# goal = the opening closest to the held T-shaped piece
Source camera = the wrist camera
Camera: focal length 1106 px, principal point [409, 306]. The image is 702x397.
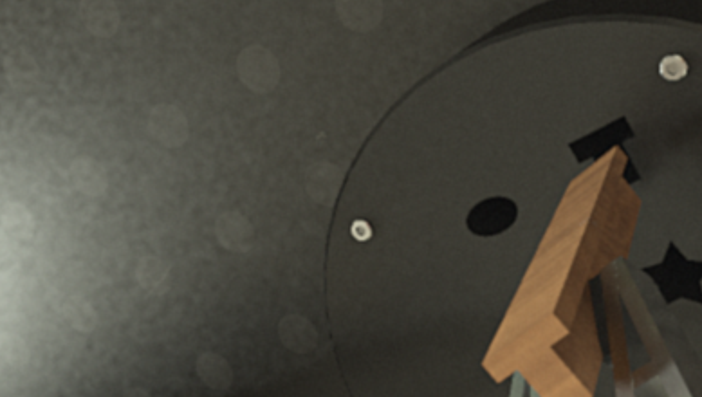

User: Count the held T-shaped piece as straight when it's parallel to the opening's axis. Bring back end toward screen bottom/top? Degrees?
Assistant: Toward screen bottom, 4.5°

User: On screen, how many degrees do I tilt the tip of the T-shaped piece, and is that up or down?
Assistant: 4.5°, up

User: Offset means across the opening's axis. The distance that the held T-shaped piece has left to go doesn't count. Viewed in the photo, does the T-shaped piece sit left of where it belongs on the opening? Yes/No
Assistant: No

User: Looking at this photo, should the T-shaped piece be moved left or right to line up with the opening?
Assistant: It should be moved left.

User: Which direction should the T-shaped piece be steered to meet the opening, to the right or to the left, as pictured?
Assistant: It should be steered to the left.

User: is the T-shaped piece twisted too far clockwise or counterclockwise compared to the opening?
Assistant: counterclockwise

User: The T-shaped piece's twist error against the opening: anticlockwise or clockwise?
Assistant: The twist error is anticlockwise.

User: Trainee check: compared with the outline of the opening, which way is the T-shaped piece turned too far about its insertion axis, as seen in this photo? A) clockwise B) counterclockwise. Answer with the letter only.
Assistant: B

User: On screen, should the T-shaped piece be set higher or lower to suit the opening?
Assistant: higher

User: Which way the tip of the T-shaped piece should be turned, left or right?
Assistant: It should be turned to the right.
